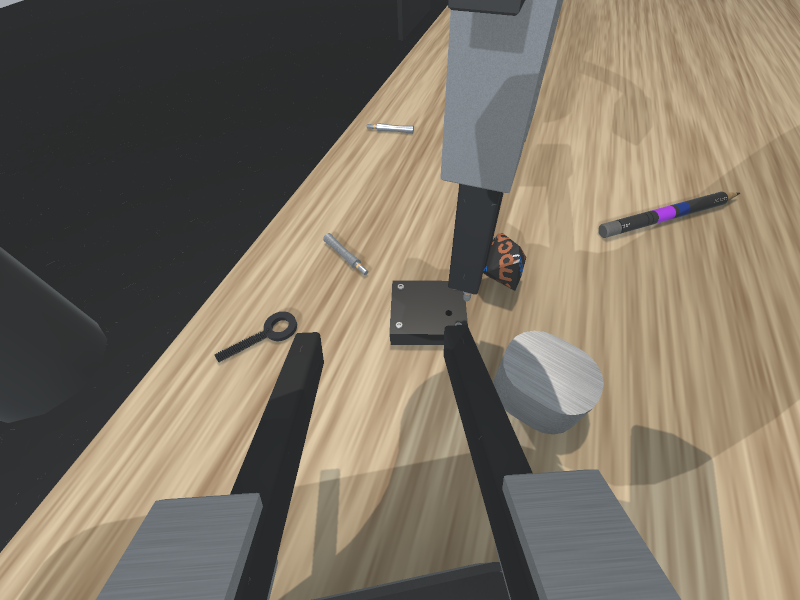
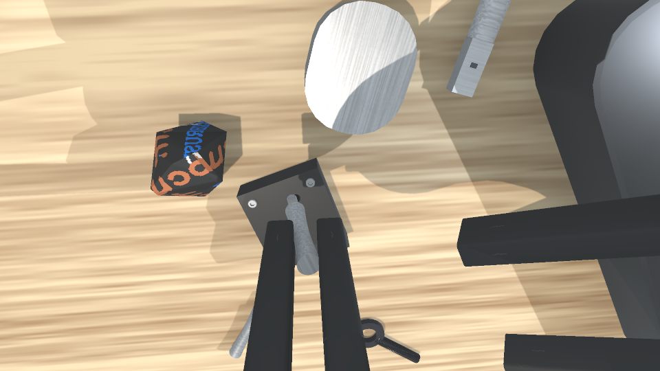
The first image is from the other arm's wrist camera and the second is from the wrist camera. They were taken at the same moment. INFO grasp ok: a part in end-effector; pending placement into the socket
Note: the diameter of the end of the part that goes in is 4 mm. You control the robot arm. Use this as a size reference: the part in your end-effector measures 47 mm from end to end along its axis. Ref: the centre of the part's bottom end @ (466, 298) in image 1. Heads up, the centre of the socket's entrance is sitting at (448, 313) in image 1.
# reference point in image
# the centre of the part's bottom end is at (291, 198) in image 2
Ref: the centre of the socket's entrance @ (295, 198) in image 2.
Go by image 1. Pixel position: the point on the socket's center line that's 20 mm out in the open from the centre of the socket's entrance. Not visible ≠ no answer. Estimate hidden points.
(451, 292)
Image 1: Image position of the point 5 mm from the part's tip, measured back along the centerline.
(467, 293)
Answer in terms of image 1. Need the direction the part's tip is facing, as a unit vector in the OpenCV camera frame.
[0.06, 0.48, 0.87]
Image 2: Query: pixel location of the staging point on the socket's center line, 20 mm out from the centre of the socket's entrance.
(295, 220)
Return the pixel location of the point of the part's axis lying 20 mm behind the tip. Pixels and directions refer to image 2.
(298, 222)
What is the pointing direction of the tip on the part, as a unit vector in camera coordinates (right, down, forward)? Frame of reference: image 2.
[-0.20, -0.40, 0.89]
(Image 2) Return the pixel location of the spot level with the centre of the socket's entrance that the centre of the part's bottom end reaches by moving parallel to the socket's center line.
(292, 180)
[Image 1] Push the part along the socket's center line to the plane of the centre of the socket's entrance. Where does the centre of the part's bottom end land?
(463, 316)
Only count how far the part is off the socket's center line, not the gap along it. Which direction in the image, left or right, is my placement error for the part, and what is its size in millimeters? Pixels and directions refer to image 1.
Right, 8.9 mm
